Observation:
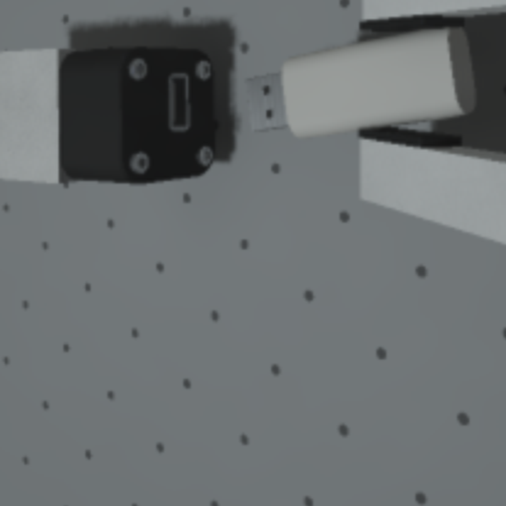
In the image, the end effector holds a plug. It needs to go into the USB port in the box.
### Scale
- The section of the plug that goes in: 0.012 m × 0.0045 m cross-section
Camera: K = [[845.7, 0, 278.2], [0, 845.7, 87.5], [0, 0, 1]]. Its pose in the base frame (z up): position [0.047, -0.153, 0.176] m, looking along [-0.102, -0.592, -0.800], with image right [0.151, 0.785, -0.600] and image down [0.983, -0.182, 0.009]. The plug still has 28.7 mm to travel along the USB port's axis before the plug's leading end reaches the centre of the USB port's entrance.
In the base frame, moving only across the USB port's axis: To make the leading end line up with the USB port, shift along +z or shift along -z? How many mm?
-z, 5 mm
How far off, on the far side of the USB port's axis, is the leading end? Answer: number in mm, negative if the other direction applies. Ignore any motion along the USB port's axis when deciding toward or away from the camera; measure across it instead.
-5
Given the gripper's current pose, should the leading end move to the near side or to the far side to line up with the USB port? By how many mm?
Far side, 5 mm
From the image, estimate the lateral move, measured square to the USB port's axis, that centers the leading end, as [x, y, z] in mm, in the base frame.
[-0.6, 0.1, -5.4]
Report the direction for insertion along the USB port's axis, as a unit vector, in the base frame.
[-0.17, -0.99, 0.00]
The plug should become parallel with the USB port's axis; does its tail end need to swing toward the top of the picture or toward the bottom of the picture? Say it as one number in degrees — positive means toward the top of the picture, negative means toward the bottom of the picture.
-8
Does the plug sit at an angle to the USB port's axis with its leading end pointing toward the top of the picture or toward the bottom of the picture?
Down
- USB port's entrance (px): [179, 102]
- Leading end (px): [254, 105]
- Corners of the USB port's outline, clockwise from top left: [171, 77], [185, 77], [186, 126], [172, 127]
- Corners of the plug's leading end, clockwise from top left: [245, 79], [257, 79], [263, 130], [251, 131]
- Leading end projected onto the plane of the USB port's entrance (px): [164, 105]
